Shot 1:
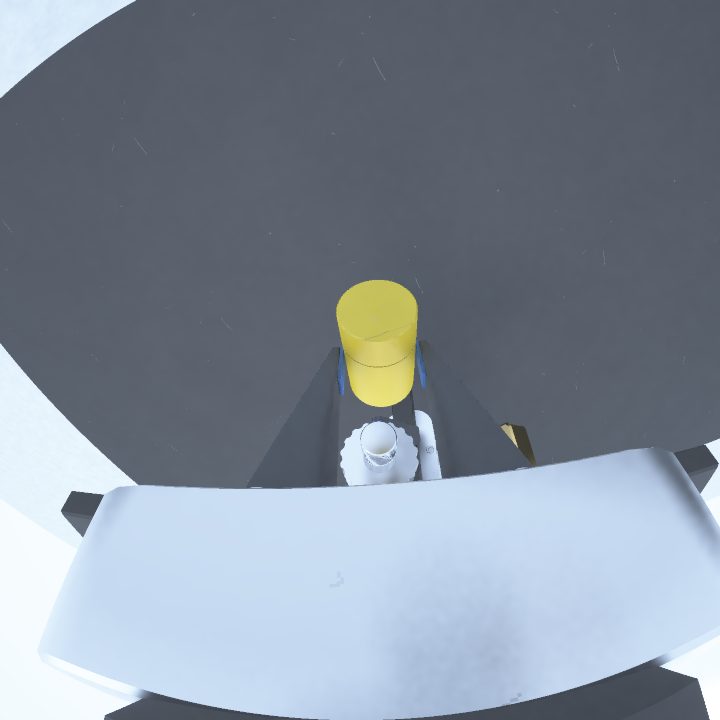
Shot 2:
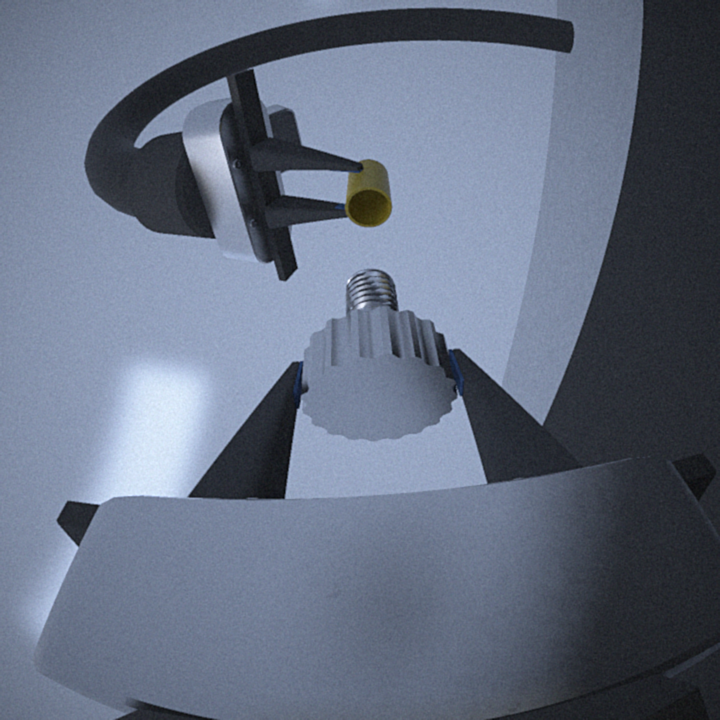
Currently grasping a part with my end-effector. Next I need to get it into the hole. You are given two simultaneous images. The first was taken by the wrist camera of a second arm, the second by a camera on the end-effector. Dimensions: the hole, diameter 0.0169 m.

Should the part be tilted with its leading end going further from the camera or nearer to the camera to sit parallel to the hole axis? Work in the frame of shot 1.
Further
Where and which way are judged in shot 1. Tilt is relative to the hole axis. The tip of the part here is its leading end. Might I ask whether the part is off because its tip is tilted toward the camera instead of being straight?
Yes
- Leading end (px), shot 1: (378, 437)
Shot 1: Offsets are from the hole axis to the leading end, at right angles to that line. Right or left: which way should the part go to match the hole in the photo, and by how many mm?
Right, 3 mm
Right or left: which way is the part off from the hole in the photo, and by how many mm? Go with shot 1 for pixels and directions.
Left, 3 mm
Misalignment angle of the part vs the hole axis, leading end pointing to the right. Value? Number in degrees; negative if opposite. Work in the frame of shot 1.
1
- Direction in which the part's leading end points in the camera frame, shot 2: [-0.04, -0.77, 0.63]
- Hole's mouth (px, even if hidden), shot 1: (381, 378)
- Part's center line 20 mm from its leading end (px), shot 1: (379, 451)
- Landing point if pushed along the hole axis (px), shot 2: (369, 213)
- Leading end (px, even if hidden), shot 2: (370, 286)
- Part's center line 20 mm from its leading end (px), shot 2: (374, 332)
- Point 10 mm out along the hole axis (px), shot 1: (382, 393)
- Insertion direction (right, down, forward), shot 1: [-0.08, -0.54, -0.84]
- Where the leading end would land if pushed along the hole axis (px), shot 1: (372, 379)
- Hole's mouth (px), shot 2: (368, 207)
